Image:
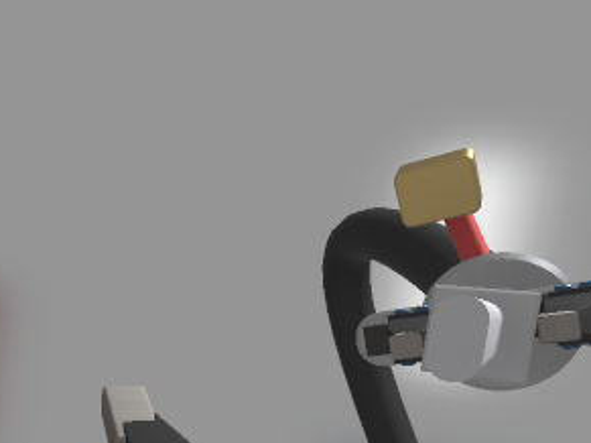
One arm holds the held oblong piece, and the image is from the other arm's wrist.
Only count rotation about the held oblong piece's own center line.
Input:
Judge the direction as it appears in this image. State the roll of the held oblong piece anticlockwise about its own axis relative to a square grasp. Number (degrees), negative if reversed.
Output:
-15.5
